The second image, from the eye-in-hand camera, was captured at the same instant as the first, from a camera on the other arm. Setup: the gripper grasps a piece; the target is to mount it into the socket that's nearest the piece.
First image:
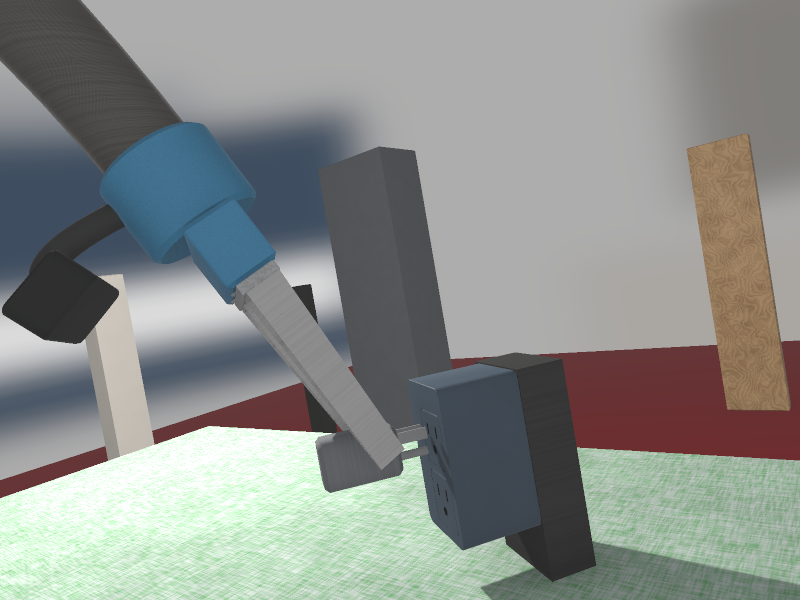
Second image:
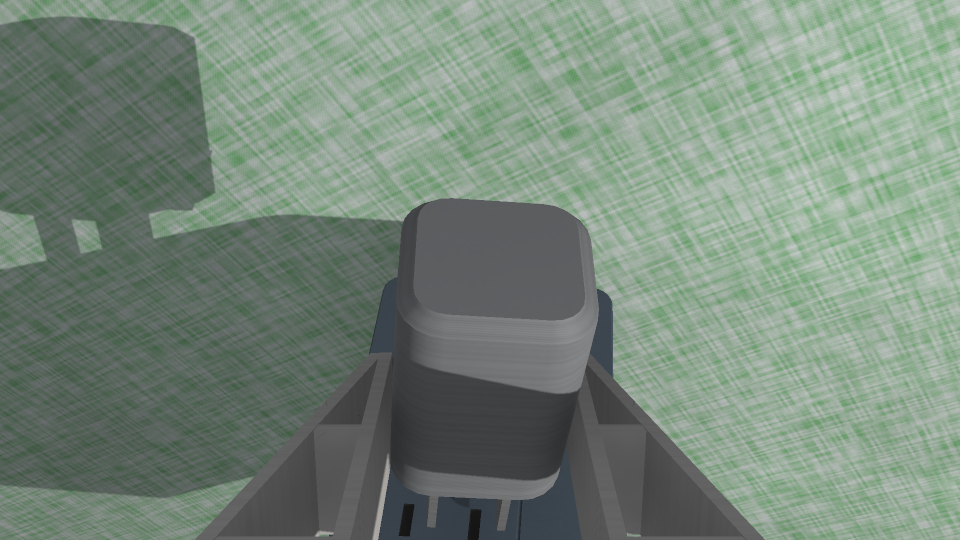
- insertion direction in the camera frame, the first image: [0.94, -0.17, 0.29]
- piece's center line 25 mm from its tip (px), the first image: (384, 449)
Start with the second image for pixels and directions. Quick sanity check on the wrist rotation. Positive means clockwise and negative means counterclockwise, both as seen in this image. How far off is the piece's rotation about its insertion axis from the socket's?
-5°
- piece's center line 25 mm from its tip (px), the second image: (477, 410)
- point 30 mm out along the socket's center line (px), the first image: (383, 452)
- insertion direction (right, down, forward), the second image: [0.00, 0.71, 0.71]
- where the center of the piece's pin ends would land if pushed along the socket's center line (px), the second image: (466, 498)
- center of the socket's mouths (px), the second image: (443, 498)
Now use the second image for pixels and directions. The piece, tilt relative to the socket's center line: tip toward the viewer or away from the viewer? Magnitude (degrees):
0°
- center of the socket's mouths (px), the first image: (433, 439)
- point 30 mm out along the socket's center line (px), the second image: (439, 401)
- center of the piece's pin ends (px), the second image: (466, 490)
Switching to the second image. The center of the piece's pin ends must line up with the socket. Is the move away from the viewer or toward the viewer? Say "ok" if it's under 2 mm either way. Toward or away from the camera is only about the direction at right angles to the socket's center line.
ok
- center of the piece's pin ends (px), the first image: (426, 439)
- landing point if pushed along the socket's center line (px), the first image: (430, 438)
